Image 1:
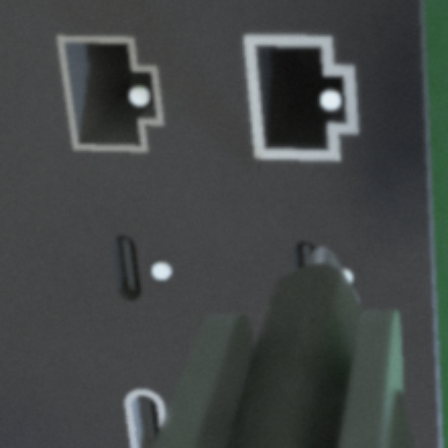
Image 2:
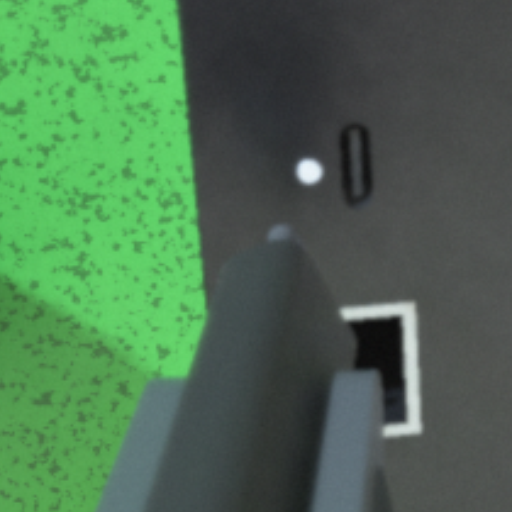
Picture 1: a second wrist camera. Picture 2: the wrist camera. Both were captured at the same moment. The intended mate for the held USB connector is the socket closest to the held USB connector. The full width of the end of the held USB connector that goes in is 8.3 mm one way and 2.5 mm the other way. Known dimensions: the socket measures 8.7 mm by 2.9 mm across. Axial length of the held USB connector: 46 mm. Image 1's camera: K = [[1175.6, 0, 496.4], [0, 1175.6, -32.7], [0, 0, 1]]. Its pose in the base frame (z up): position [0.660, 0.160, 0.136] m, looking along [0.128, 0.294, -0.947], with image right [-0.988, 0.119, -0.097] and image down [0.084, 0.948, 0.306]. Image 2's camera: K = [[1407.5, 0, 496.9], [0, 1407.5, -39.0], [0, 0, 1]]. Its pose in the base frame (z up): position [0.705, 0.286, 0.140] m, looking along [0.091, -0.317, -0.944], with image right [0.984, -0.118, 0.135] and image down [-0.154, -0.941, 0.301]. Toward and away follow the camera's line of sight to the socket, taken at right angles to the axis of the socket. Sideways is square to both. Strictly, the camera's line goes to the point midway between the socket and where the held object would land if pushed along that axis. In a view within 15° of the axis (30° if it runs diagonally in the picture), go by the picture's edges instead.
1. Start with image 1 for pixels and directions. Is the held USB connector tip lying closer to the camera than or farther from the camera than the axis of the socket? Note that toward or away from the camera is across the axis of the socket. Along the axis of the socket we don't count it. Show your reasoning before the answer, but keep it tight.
Image 1: tip at (335,278), socket at (306,275)
Image 2: tip at (299,263), socket at (356,166)
Let g be the gap along the axis, d the offset away from image 1's camera, and s the offset to the right in image 1
s ≈ 3.0 mm
In image 1 it looks -0.8 mm out along the axis: 0.58 g + 0.81 d - 0.02 s = -0.8
In image 2 it looks 7.7 mm out along the axis: 0.44 g - 0.81 d - 0.39 s = 7.7
Solving: g = 8.0 mm, d = -6.6 mm
Final answer: closer
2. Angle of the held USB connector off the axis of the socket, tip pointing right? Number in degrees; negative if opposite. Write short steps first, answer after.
Tip at (335,278)
20 mm back along its center line: (310,403)
If it were straight, that would be at (284,403)
The difference has a component of 23.8 px right
At about 11.21 px/mm, that's 23.8 / 11.21 = 2.1 mm
Its back end leans asin(2.1 / 20) = 6° that way, so its tip points left
Final answer: -6
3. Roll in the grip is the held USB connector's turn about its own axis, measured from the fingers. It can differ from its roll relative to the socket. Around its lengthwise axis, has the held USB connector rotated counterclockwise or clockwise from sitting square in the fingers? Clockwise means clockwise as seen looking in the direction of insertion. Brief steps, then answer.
Across its tip, its midline runs from (325,283) to (346,274)
Square in the fingers, that would run from (323,279) to (347,278)
So it's rolled about 23° counterclockwise
Final answer: counterclockwise
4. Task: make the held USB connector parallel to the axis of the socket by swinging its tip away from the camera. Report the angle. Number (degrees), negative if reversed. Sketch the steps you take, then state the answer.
Tip at (335,278)
20 mm back along its center line: (310,403)
If it were straight, that would be at (284,403)
The difference has a component of 8.5 px closer to the camera
At about 9.17 px/mm, that's 8.5 / 9.17 = 0.9 mm
Its back end leans asin(0.9 / 20) = 3° that way, so its tip points farther from the camera
Final answer: -3
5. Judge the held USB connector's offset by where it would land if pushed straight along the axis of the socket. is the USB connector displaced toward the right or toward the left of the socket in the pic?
toward the right
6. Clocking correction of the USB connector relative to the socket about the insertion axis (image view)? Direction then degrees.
CW 23 deg
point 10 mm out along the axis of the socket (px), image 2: (361,218)
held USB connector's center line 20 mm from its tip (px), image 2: (267,403)
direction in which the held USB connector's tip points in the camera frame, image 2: [-0.02, -0.31, 0.95]
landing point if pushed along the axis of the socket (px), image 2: (299,219)
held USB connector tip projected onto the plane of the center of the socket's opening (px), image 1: (351,238)
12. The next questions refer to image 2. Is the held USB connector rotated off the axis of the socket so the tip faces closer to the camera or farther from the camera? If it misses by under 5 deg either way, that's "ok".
ok
